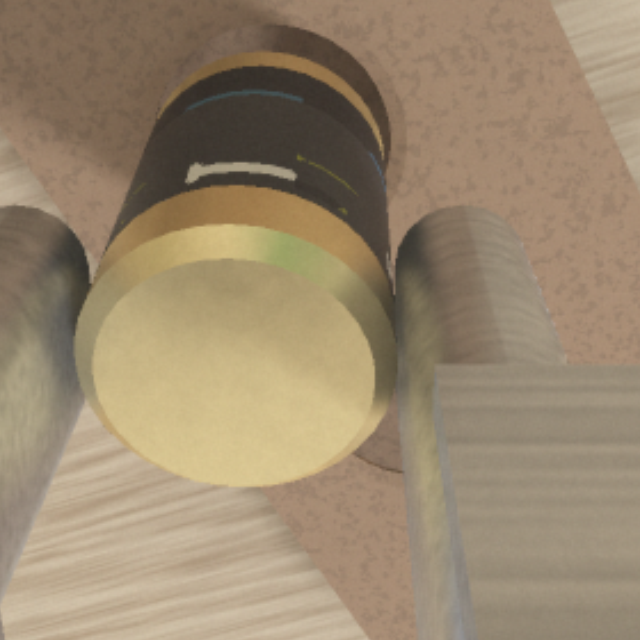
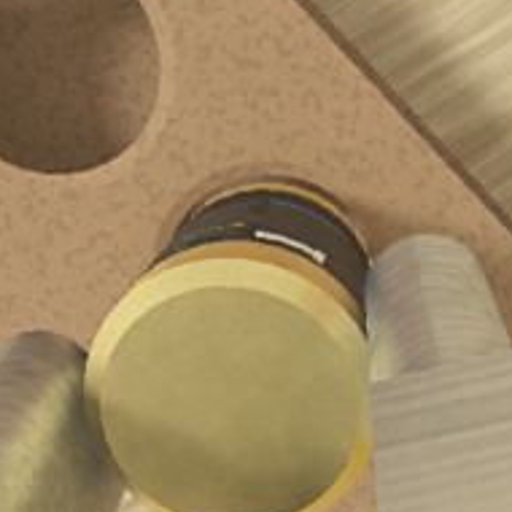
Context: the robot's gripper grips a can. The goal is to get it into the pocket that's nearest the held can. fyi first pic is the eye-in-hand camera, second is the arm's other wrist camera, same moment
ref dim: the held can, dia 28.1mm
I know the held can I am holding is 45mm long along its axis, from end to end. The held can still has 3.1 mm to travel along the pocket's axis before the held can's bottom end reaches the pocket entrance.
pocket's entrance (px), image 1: (272, 144)
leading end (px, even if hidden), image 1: (268, 156)
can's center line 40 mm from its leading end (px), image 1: (239, 346)
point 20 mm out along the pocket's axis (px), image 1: (261, 202)
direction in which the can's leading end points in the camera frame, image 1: [0.00, -0.52, 0.86]
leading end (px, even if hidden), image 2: (271, 283)
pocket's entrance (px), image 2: (271, 279)
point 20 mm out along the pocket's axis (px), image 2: (261, 339)
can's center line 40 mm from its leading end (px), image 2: (236, 392)
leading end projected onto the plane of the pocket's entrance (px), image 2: (272, 275)
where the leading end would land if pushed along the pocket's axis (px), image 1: (270, 148)

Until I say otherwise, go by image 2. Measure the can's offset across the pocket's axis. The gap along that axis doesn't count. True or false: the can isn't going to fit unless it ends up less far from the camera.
False

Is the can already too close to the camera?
Yes

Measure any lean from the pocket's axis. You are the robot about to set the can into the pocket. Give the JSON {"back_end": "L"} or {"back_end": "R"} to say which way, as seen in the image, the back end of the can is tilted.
{"back_end": "L"}

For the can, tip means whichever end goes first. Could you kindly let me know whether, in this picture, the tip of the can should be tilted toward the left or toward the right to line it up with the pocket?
The tip should be tilted toward the left.

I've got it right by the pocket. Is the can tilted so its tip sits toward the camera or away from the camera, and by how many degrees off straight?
Tip away from the camera, 6°

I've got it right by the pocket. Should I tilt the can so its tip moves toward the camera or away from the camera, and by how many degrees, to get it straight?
Tip toward the camera, 6°
